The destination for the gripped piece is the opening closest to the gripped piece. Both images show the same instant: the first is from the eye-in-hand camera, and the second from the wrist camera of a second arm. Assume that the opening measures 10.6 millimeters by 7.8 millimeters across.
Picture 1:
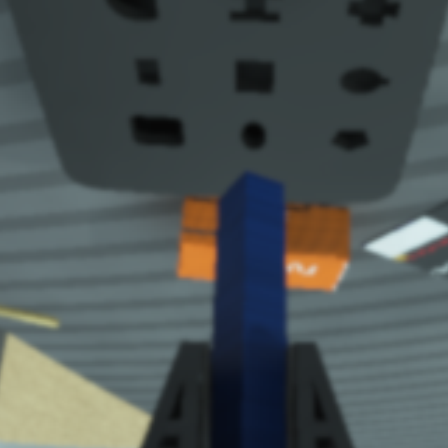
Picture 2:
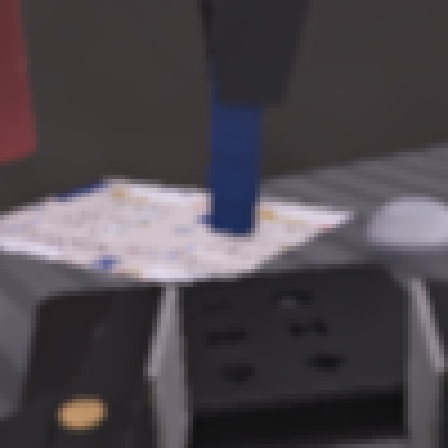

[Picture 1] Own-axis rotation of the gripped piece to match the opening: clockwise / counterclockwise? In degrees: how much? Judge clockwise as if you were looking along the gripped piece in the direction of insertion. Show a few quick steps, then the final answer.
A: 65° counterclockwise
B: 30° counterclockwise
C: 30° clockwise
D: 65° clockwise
Across its tip, its midline runs from (231, 185) to (269, 198)
Matched to the opening, that would run from (228, 191) to (272, 192)
So it's rolled about 30° clockwise
So: B

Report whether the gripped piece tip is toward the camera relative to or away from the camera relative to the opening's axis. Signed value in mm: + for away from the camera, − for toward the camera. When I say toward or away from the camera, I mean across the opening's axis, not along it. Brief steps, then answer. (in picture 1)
Picture 1: tip at (250, 191), opening at (254, 77)
Picture 2: tip at (232, 231), opening at (225, 336)
Let g be the gap along the axis, d the offset away from picture 1's camera, and s the offset to the right in picture 1
s ≈ 0.6 mm
In picture 1 it looks 20.3 mm out along the axis: 0.79 g + 0.61 d = 20.3
In picture 2 it looks 3.5 mm across the axis (right is positive): -1.0 d + 0.07 s = 3.5
Solving: g = 28.4 mm, d = -3.5 mm
So: -3.5

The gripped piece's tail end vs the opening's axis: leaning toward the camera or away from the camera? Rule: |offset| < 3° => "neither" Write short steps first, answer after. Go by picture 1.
Tip at (250, 191)
30 mm back along its center line: (248, 347)
If it were straight, that would be at (240, 353)
The difference has a component of 5.6 px toward the camera
At about 1.96 px/mm, that's 5.6 / 1.96 = 2.9 mm
Its tail end leans asin(2.9 / 30) = 6° that way, so its tip points away from the camera
So: Toward

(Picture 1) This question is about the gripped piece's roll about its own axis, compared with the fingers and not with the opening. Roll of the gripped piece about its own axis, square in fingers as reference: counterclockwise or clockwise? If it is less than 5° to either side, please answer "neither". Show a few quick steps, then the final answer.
Across its tip, its midline runs from (231, 185) to (269, 198)
Square in the fingers, that would run from (228, 191) to (272, 192)
So it's rolled about 30° clockwise
So: Clockwise

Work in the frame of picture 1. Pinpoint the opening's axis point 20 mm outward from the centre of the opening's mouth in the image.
(249, 161)

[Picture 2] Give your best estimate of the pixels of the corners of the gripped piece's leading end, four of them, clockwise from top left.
(207, 232), (219, 223), (257, 229), (246, 238)

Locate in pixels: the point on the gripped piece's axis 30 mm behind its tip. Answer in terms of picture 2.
(237, 111)

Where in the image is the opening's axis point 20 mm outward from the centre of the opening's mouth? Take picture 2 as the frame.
(220, 263)

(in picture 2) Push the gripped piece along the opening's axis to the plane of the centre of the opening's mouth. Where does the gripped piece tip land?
(239, 336)

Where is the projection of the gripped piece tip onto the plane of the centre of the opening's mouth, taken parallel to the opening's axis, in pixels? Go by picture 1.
(257, 66)

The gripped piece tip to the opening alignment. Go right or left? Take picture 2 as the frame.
Left

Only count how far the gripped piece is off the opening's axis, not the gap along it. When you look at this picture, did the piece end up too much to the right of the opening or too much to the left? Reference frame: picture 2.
right
